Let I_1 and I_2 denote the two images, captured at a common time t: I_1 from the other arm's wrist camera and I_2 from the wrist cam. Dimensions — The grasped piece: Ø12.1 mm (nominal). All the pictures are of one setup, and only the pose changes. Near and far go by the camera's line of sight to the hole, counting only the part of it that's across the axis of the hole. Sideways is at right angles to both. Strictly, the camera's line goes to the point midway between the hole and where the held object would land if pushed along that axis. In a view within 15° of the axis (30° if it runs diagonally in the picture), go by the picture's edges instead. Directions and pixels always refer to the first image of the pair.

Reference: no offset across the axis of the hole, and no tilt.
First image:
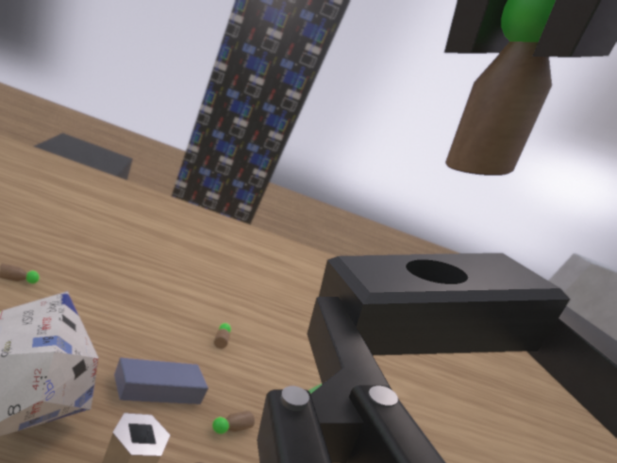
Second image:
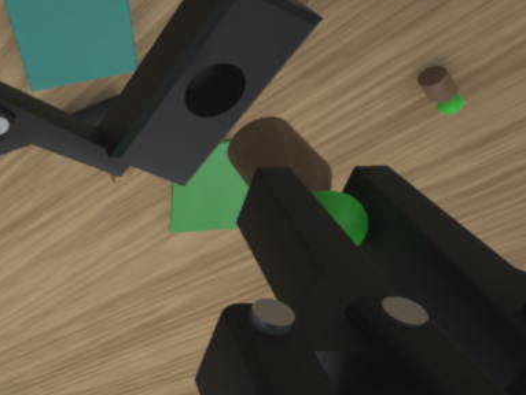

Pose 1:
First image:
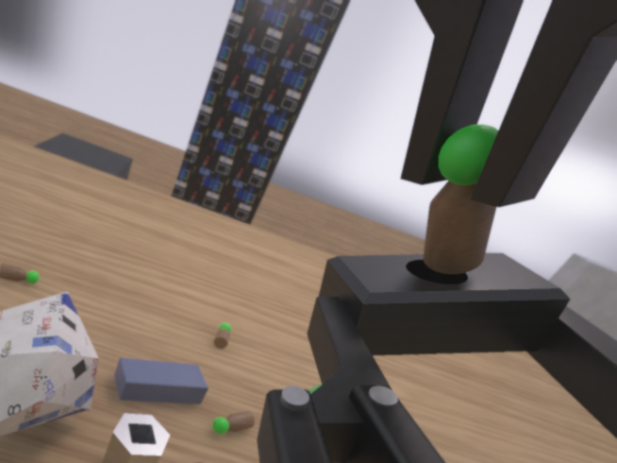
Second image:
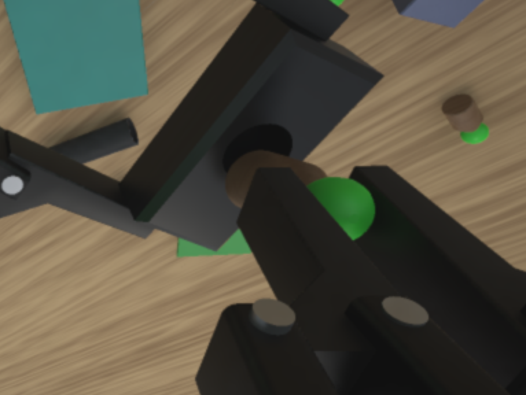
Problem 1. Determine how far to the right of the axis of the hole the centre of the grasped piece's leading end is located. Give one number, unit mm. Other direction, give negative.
2.1
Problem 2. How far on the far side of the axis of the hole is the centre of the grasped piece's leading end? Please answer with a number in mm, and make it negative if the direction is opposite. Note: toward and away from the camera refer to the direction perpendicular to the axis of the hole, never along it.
4.4

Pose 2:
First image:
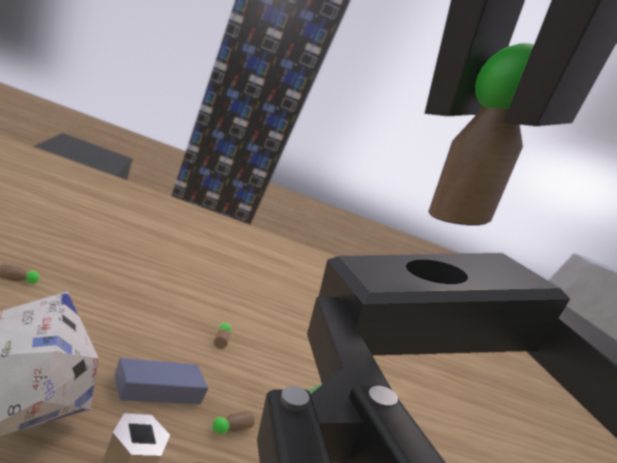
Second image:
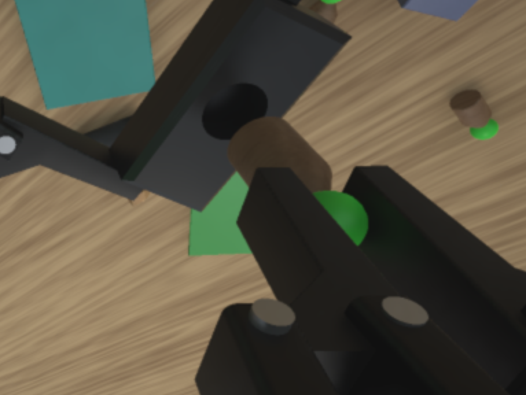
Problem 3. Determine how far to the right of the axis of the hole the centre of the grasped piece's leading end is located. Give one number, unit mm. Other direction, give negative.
0.1
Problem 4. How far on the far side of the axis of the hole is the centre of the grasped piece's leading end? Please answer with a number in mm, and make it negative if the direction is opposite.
0.4

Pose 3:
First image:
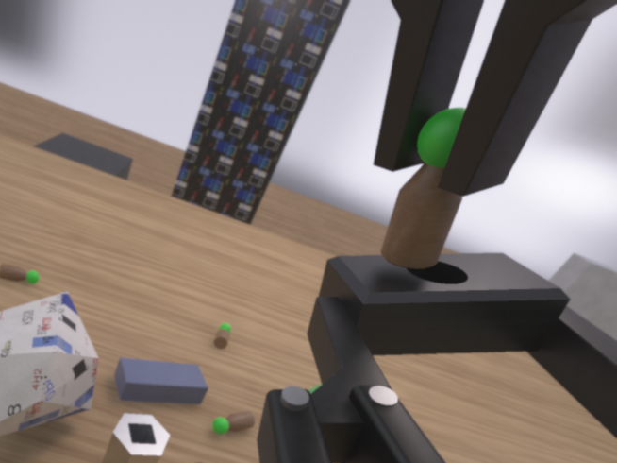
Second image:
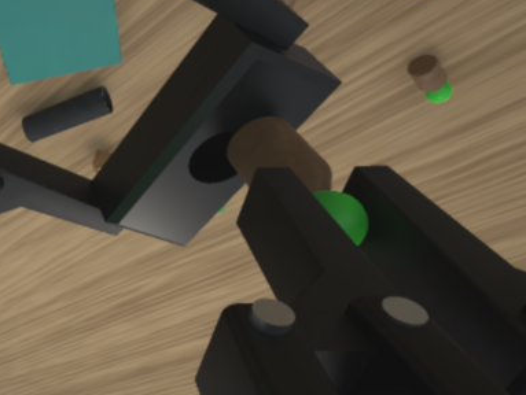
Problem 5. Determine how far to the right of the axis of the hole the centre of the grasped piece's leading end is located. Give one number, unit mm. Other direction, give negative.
-6.6

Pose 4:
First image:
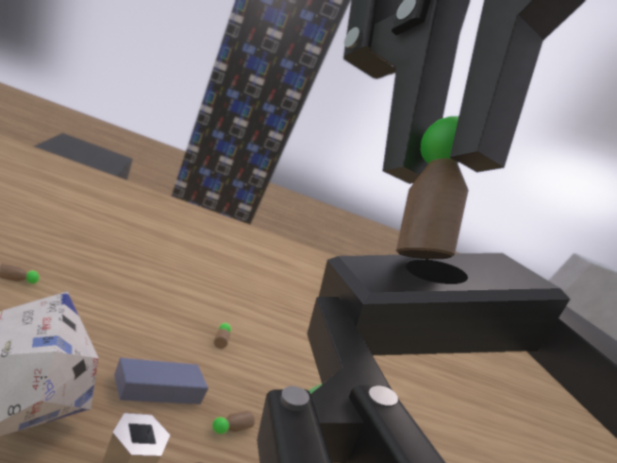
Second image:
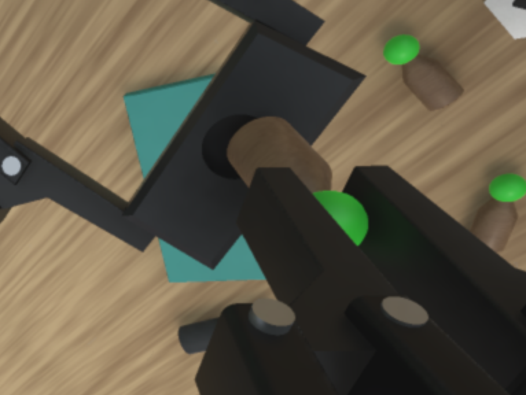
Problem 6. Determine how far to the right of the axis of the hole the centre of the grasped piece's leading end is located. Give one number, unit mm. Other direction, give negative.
-3.6
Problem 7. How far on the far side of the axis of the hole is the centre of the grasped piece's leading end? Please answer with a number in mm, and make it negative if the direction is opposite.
0.3

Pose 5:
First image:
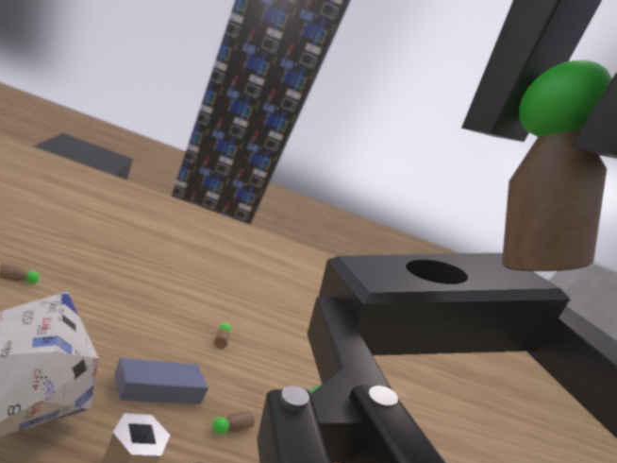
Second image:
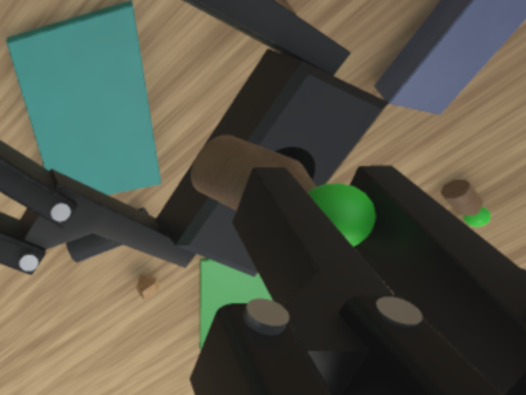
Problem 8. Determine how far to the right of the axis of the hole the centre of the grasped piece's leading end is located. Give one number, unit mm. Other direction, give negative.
16.5
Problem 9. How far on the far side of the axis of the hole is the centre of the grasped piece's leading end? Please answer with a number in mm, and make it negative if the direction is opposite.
-16.0
